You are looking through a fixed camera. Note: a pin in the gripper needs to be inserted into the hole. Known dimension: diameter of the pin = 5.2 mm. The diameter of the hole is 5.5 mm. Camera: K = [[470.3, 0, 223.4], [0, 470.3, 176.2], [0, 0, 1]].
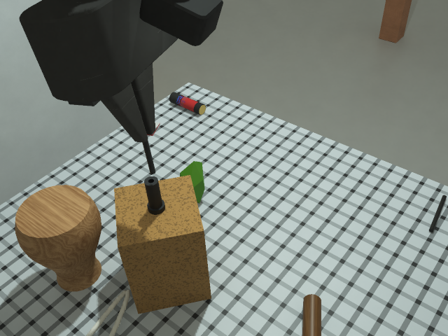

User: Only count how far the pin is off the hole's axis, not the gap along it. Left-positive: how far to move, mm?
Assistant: 3.1 mm

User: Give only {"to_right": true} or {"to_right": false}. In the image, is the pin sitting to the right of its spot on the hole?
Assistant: {"to_right": true}

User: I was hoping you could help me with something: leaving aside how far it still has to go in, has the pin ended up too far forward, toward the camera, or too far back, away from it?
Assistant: forward

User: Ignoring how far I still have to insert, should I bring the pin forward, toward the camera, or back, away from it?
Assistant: I should bring it back.

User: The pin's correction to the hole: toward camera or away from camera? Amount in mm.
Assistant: Away from camera, 2.2 mm.
